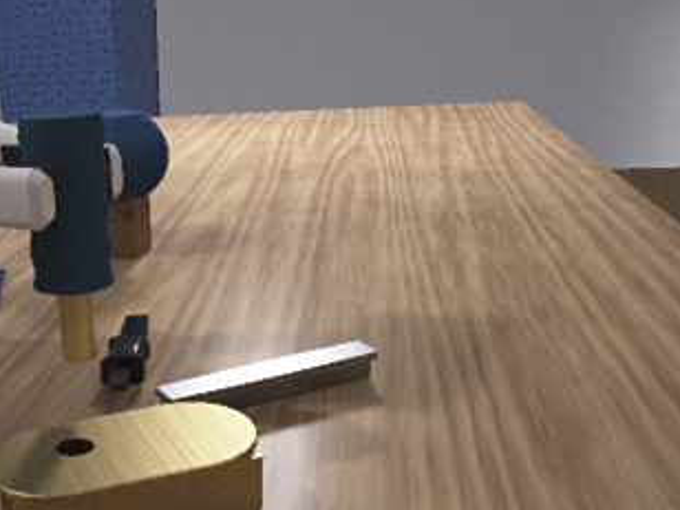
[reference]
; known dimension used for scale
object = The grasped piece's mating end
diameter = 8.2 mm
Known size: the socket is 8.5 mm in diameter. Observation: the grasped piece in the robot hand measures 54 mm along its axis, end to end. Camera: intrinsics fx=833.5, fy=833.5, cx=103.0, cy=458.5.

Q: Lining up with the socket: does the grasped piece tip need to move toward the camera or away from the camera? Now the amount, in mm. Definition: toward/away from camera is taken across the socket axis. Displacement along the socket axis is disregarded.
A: 27.0 mm toward
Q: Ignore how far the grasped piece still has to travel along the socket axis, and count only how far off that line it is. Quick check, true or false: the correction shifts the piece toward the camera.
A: True
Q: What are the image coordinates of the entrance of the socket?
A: [75, 447]
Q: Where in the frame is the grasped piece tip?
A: [80, 357]
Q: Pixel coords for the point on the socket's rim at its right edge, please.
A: [94, 445]
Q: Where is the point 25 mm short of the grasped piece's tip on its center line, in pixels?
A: [71, 253]
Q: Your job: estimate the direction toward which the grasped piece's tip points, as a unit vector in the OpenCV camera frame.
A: [0.07, 0.88, 0.47]
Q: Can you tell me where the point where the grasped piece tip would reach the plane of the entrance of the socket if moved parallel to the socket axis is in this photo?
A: [83, 395]
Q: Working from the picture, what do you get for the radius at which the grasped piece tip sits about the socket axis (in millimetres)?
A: 27.2
